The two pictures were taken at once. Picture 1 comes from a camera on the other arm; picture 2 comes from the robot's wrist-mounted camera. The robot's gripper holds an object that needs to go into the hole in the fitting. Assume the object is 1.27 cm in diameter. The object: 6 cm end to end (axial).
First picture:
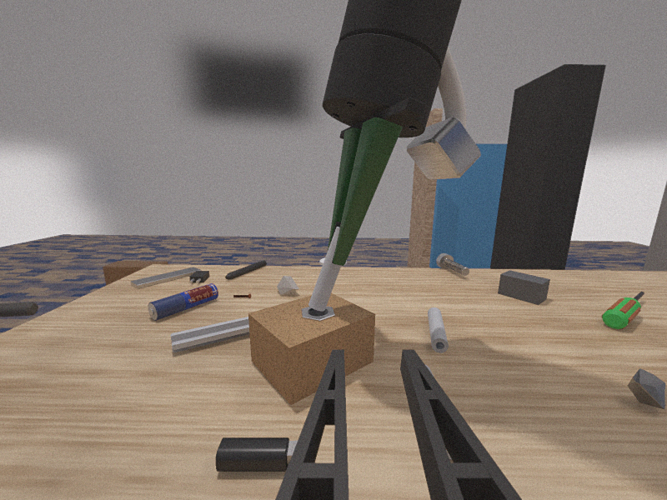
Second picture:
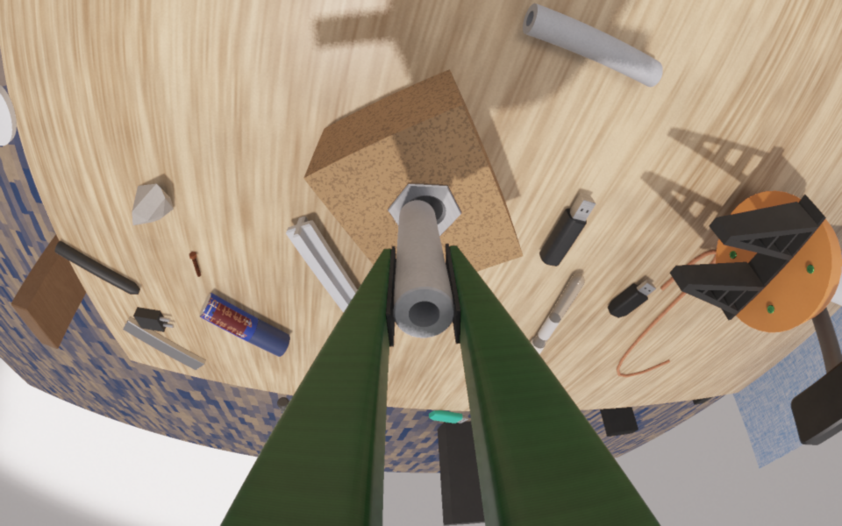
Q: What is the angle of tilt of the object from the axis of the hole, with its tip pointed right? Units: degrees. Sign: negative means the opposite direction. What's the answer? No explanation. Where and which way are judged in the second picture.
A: -1
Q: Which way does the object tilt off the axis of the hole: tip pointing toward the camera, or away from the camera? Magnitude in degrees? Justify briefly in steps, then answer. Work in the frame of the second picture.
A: If it were straight, the object would be seen about 39° from end-on
It's seen about 19° from end-on
Its rear end leans 39 - 19 = 20° toward the camera, so its tip points away from the camera
=> Away, 20 degrees
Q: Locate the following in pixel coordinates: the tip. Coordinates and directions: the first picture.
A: (316, 306)
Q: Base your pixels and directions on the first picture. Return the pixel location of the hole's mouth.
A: (317, 311)
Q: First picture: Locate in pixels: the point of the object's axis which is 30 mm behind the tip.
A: (330, 269)
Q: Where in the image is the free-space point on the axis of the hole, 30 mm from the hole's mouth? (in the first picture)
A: (317, 271)
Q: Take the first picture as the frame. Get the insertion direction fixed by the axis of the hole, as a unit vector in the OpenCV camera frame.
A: [-0.01, 0.97, 0.24]
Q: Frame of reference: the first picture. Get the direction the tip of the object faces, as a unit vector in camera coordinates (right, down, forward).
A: [-0.34, 0.93, 0.15]
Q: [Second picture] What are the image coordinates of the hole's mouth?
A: (425, 212)
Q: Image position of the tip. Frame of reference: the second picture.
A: (417, 217)
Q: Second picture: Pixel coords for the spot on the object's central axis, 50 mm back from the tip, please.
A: (422, 289)
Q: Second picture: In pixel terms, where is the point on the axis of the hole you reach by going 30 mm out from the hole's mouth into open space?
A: (429, 275)
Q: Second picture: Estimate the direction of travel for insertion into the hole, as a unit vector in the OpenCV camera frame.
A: [-0.05, -0.72, 0.69]
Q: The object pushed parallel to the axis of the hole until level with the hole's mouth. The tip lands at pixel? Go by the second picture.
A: (417, 213)
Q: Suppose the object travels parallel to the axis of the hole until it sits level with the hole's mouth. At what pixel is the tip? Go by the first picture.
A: (316, 309)
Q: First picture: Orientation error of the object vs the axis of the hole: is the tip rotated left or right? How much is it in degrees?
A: Left, 20 degrees
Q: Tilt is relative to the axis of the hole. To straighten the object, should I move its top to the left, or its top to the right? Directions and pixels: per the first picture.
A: Top to the left
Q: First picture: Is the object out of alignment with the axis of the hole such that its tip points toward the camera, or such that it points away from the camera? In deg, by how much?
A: Toward, 4 degrees
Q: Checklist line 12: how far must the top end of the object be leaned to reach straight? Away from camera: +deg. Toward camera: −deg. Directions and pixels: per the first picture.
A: -4°
